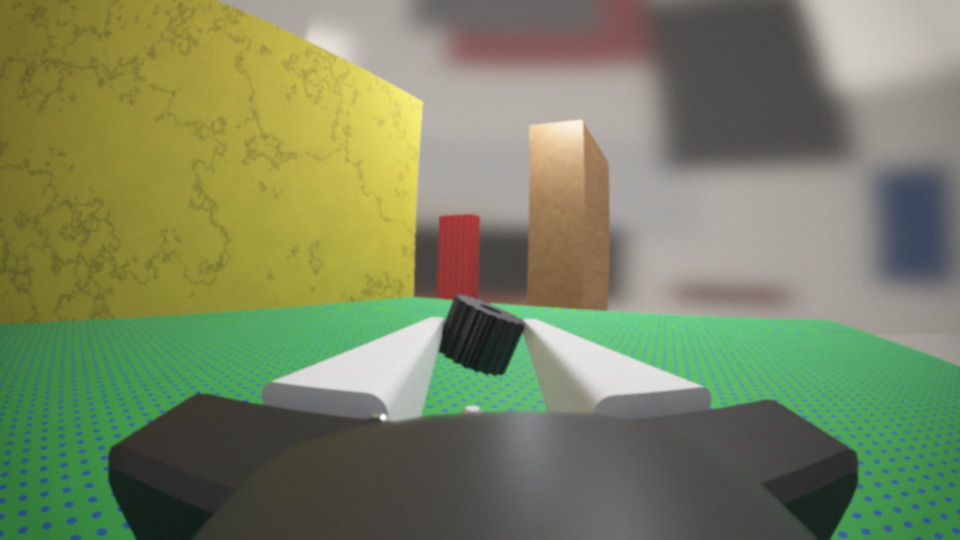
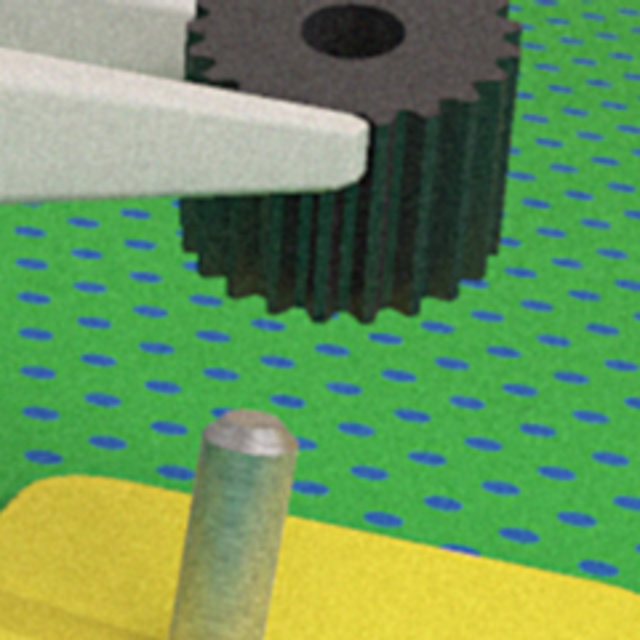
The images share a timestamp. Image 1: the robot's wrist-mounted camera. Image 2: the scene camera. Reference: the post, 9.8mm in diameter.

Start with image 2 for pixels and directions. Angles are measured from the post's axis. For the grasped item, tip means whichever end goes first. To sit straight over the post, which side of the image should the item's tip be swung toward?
Left

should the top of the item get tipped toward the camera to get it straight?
no

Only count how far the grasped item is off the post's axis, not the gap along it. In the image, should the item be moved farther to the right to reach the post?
No

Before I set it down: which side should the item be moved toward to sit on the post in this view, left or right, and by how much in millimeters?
Left, 5 millimeters

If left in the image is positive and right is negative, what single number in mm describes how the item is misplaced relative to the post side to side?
-5 mm
